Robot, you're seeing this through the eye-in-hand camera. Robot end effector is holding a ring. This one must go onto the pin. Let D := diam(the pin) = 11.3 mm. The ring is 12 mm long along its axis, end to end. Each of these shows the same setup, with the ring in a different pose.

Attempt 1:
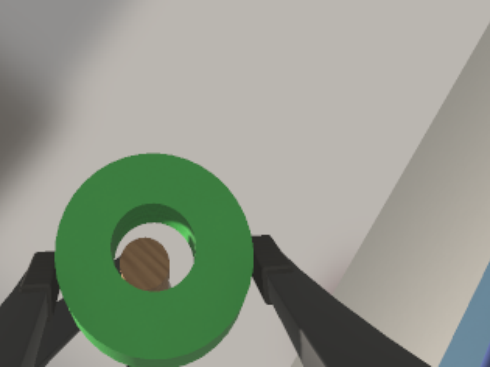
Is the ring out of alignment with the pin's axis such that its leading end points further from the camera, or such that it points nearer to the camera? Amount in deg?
0 degrees

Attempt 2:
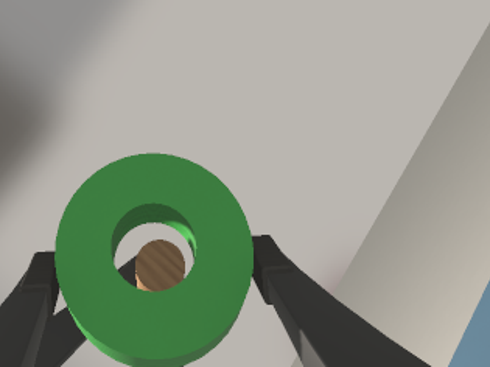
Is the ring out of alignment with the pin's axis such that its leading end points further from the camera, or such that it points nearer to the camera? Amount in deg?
0 degrees

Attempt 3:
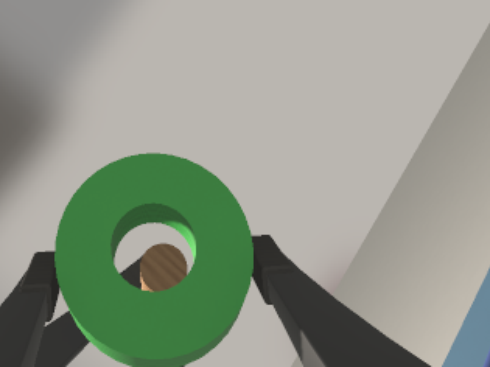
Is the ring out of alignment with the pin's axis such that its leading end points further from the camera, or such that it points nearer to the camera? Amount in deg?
0 degrees

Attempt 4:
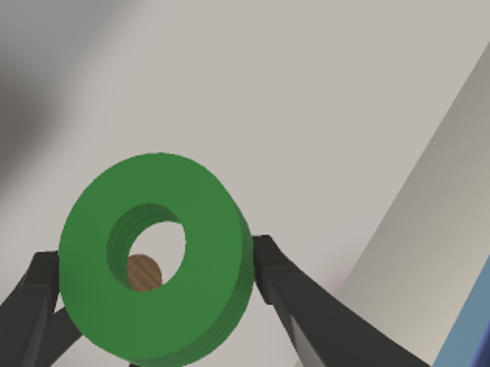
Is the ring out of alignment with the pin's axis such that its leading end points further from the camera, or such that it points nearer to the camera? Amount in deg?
1 degree nearer

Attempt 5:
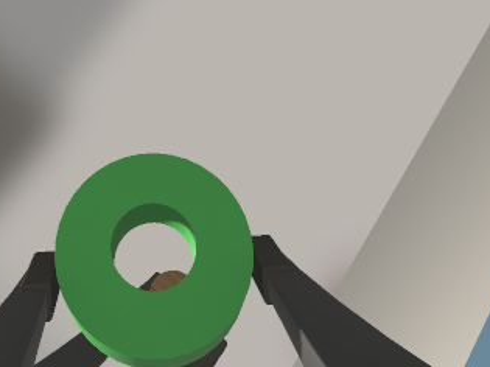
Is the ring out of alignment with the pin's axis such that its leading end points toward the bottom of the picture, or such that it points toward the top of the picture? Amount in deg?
0 degrees

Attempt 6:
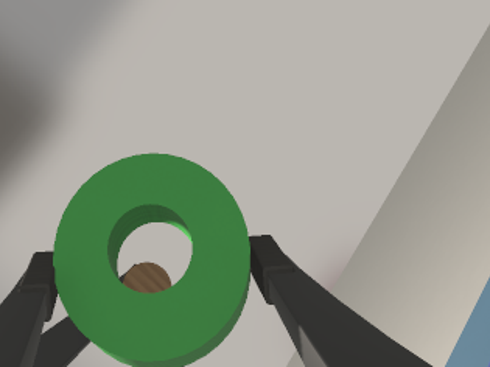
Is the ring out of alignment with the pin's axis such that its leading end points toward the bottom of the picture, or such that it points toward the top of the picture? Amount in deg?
1 degree up

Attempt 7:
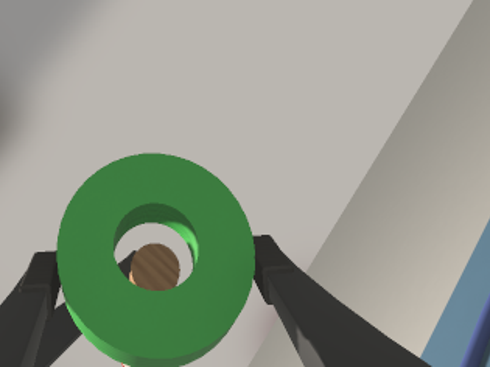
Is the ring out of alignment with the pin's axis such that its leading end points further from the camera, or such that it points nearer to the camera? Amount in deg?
0 degrees

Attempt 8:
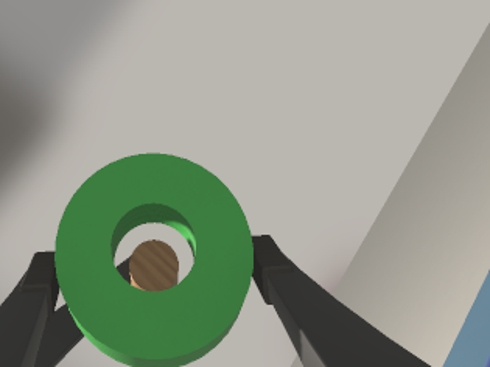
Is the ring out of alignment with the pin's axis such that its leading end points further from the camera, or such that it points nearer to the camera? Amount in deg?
0 degrees
